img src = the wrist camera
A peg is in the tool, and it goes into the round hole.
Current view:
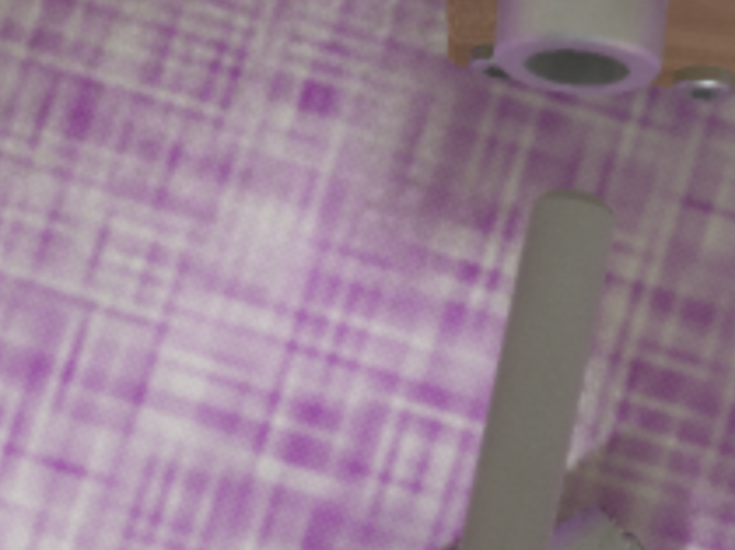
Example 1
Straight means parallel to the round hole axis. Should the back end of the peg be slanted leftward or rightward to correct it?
It should be slanted rightward.

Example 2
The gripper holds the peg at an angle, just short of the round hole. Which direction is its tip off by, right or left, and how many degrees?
Right, 6 degrees

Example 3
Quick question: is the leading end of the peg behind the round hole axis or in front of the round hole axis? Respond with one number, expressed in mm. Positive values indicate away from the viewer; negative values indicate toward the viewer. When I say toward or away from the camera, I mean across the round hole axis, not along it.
7.8

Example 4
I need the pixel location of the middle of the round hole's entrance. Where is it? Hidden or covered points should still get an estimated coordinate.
[576, 68]

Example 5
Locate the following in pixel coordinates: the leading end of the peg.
[577, 198]

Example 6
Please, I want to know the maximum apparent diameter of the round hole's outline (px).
105 px

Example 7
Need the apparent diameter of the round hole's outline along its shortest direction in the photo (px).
35 px

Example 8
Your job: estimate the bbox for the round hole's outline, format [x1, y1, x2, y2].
[524, 49, 629, 85]

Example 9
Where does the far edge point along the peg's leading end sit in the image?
[576, 205]

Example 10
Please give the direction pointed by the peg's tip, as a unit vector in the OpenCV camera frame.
[0.21, -0.98, 0.07]

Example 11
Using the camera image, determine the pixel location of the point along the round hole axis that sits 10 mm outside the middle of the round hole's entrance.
[562, 205]

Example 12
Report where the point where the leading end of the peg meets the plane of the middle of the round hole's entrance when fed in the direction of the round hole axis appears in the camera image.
[586, 103]
